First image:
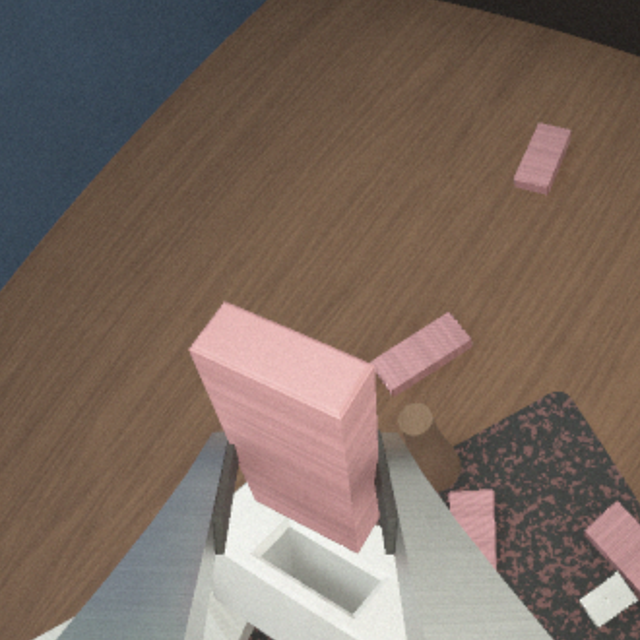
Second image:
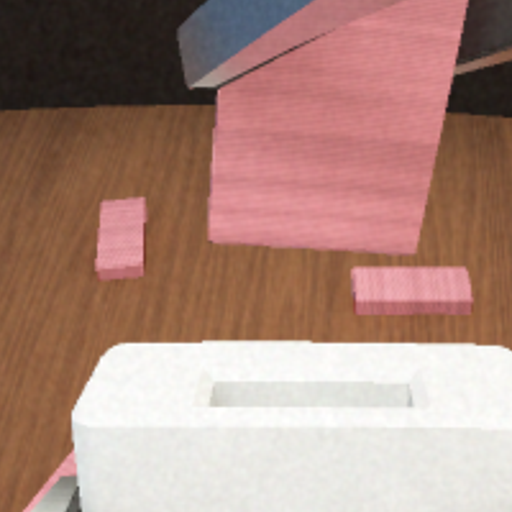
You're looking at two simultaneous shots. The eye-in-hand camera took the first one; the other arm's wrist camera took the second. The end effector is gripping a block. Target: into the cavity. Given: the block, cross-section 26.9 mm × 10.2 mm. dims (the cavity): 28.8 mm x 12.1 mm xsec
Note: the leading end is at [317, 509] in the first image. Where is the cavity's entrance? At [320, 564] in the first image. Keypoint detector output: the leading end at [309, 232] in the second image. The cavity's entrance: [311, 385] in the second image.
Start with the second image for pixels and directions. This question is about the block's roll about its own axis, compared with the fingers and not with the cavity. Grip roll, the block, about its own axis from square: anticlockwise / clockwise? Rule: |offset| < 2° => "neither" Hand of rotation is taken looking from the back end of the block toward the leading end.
clockwise

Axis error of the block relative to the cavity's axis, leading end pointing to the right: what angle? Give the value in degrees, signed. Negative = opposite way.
-7

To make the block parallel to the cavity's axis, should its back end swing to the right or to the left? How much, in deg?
left, 7°

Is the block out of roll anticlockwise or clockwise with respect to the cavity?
anticlockwise

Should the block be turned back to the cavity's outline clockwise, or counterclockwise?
clockwise

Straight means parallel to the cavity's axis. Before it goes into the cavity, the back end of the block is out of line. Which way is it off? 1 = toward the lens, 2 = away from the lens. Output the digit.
1
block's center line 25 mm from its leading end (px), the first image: [305, 463]
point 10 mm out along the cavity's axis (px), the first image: [319, 541]
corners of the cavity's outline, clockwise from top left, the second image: [213, 369], [409, 371], [416, 403], [205, 402]
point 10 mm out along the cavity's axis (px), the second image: [311, 318]
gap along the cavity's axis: 22.2 mm
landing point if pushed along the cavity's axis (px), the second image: [308, 385]
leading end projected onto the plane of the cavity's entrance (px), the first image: [318, 564]
